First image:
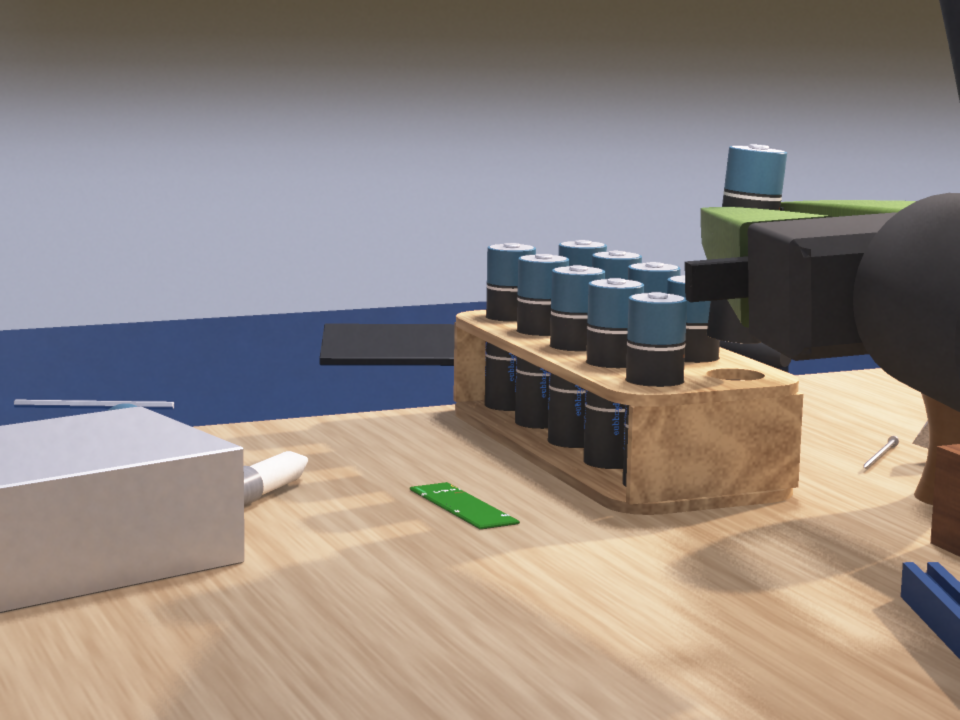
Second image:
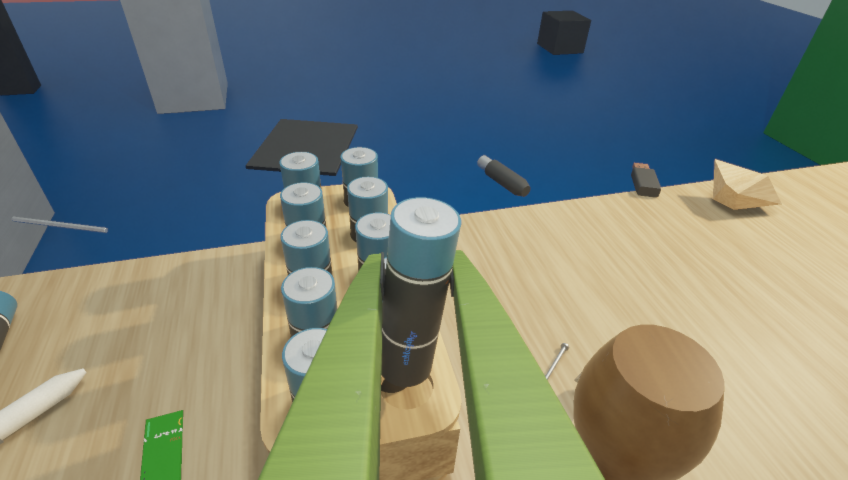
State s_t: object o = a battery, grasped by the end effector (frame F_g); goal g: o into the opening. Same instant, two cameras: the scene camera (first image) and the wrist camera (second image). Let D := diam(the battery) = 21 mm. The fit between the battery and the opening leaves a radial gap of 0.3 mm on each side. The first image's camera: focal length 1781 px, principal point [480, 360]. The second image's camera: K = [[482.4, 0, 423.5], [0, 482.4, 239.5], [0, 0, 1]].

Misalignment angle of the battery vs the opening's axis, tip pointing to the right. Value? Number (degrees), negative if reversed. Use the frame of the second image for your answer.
-4.6
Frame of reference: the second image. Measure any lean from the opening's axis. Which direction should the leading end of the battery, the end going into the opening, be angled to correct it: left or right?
right
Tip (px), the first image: [734, 338]
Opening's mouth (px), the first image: [735, 374]
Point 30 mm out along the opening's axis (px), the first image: [739, 294]
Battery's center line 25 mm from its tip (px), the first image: [743, 271]
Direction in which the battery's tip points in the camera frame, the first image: [-0.09, 0.98, 0.18]
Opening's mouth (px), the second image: [406, 385]
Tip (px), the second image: [404, 364]
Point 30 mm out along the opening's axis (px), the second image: [407, 336]
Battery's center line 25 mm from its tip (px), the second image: [411, 320]
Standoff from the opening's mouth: 13.6 mm
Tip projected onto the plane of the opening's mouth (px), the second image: [404, 385]
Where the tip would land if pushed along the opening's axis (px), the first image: [733, 374]
